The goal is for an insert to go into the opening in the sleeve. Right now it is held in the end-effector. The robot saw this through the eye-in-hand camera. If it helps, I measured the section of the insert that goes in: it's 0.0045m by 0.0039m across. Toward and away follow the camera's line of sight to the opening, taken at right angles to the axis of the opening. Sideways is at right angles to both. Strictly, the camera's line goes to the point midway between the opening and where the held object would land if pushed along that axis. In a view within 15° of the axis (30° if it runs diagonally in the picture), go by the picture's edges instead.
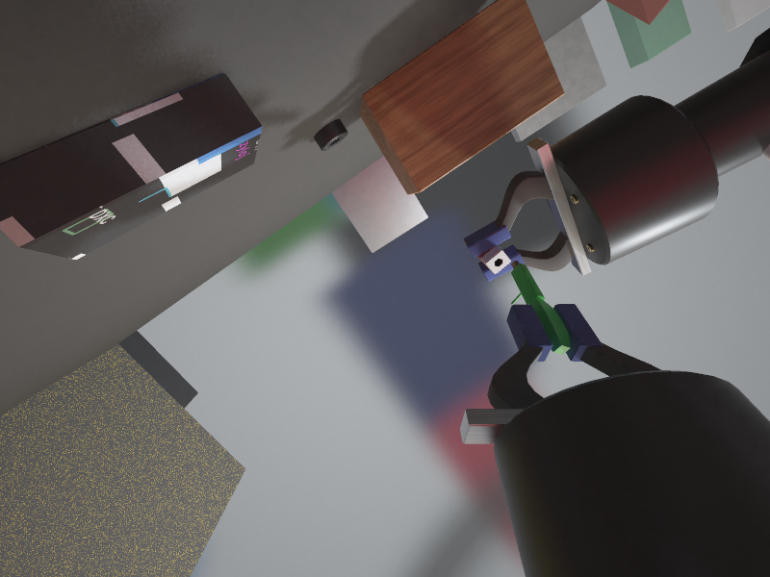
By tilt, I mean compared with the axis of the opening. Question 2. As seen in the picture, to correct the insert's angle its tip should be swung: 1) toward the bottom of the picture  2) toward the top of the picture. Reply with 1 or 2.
1
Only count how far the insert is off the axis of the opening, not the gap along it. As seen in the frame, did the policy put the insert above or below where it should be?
Above
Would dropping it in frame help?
Yes
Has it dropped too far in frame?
No
